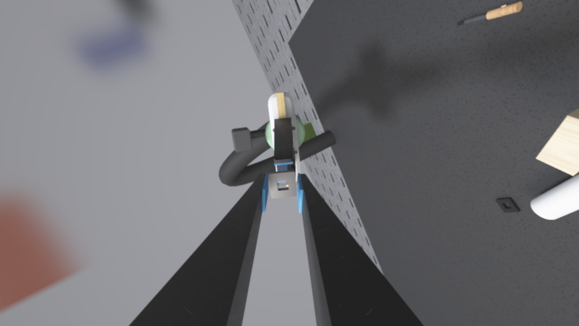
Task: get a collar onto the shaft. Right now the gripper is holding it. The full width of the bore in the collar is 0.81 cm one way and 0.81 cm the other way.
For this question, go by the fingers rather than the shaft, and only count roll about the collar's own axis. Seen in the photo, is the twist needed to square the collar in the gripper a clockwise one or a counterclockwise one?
It's a clockwise twist.

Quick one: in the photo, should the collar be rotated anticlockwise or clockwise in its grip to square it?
It should be rotated clockwise in its grip.

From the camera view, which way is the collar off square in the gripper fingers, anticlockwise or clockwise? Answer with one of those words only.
anticlockwise
